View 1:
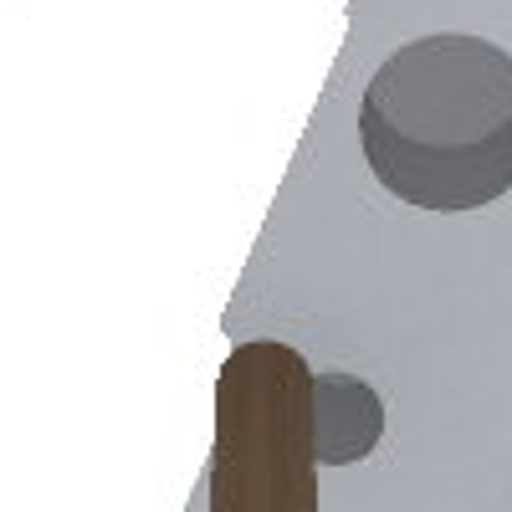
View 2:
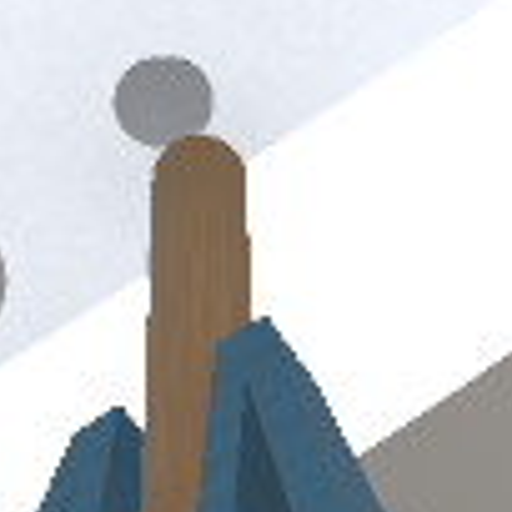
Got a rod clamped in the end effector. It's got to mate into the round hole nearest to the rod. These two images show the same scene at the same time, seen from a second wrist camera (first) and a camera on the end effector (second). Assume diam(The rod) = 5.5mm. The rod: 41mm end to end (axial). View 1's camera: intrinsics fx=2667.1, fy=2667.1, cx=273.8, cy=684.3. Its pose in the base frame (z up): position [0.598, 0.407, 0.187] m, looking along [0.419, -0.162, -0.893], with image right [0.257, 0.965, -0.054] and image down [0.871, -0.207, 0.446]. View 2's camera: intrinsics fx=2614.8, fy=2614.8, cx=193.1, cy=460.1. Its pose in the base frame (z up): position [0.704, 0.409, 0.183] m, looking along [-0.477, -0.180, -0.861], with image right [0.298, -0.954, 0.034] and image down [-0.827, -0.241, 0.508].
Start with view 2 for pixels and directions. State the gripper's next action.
Swing the rod's tail end 3 degrees to the far side, pivoting on its tip. Move the rod 1.7 mm left and 4.3 mm to the near side. Then push it straight in.
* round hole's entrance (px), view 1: (334, 418)
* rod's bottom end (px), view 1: (264, 386)
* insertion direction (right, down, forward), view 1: [0.05, -0.45, 0.89]
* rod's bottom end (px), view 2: (199, 179)
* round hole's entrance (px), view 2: (163, 102)
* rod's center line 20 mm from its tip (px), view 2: (200, 325)
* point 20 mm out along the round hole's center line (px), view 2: (173, 255)
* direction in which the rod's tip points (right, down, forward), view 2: [0.00, -0.47, 0.88]
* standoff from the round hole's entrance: 1.6 mm
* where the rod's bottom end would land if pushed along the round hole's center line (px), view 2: (198, 168)
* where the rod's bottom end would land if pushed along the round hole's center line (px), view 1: (265, 376)
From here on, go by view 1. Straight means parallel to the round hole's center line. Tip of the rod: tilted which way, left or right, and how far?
3° to the left
